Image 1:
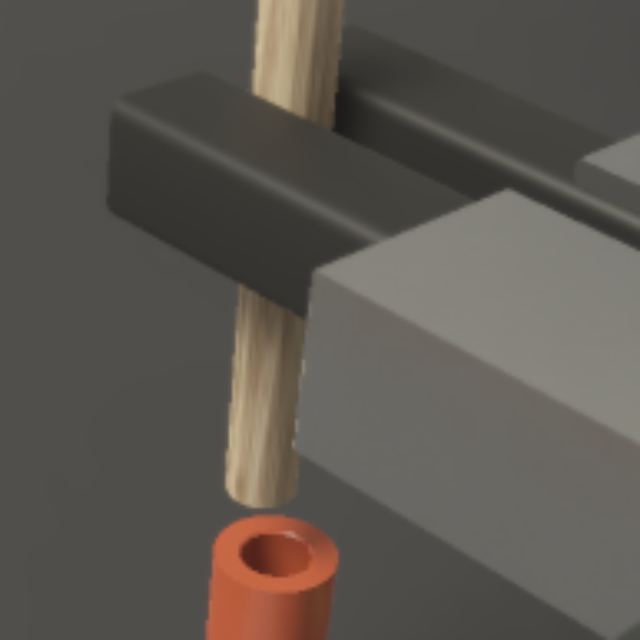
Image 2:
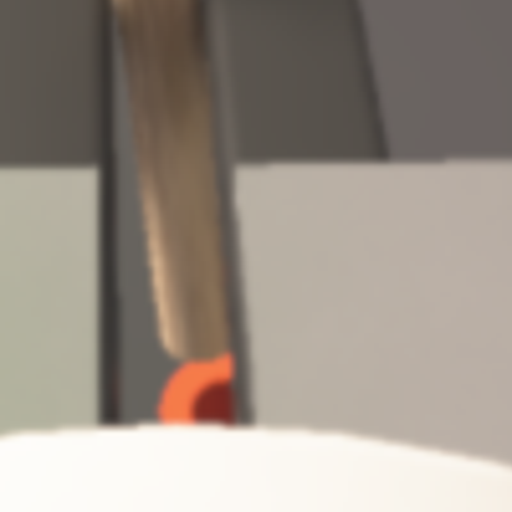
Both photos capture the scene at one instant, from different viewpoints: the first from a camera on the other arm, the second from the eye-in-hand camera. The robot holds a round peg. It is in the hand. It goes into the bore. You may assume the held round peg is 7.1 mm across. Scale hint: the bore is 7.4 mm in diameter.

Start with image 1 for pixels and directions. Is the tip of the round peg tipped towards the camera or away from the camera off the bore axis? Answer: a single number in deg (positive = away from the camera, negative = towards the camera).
+3
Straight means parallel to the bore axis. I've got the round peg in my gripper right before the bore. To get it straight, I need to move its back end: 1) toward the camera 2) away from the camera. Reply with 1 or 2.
2
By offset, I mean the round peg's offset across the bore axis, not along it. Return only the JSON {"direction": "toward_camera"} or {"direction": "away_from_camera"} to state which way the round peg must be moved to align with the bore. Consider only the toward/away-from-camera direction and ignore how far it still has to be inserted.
{"direction": "away_from_camera"}
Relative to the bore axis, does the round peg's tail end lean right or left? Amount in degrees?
1° left
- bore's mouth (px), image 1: (276, 553)
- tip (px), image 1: (261, 485)
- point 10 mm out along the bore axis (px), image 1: (284, 475)
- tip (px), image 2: (201, 331)
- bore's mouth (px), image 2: (232, 411)
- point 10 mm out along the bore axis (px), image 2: (227, 332)
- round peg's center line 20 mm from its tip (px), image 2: (179, 168)
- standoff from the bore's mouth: 9.2 mm
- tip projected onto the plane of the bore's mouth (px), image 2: (206, 403)
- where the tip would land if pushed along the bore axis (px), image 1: (254, 557)
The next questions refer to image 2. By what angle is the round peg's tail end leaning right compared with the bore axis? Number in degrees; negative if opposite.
-2
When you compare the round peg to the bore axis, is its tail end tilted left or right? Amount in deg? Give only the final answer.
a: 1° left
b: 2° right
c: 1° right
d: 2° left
d
